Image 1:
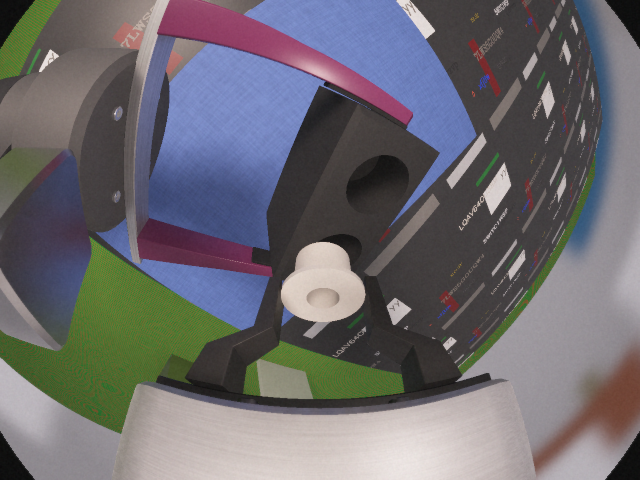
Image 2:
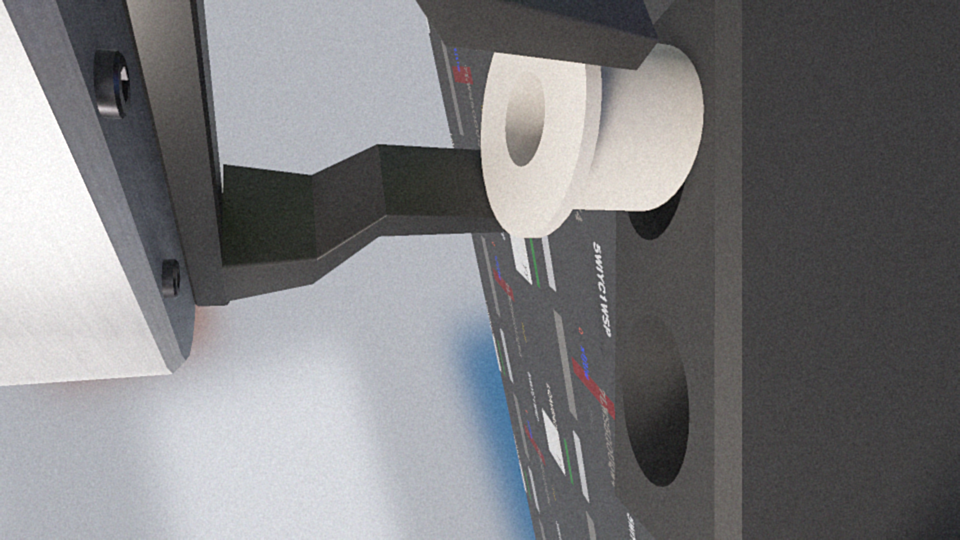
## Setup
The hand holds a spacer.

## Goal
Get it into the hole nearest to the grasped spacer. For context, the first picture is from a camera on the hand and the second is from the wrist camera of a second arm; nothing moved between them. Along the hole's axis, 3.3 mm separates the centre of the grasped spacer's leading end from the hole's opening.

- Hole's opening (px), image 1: [334, 255]
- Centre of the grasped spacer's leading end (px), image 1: [322, 263]
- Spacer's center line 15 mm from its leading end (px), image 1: [322, 289]
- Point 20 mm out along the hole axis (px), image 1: [347, 291]
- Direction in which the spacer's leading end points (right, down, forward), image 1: [0.00, -0.59, 0.81]
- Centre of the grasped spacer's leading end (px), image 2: [645, 129]
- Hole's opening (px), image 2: [652, 157]
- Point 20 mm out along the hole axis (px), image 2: [527, 153]
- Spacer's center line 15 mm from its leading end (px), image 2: [556, 122]
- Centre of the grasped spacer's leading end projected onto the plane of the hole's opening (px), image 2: [667, 130]
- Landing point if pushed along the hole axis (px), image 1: [321, 258]

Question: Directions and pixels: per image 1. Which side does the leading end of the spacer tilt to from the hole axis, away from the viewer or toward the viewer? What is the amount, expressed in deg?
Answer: 11° away

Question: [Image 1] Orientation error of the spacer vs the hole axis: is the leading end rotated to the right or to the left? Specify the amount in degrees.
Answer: 11° right

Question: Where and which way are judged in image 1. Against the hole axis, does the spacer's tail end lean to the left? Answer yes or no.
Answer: Yes

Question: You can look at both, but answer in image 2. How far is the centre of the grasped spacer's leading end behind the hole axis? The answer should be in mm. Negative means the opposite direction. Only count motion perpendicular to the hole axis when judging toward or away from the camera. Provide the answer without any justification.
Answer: -5.0

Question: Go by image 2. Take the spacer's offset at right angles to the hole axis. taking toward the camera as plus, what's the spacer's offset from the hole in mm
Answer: +5.0 mm

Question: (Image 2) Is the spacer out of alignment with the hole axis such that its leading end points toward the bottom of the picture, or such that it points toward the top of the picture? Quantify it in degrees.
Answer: 2° down

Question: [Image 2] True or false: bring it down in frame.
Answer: True

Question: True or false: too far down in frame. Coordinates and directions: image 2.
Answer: False
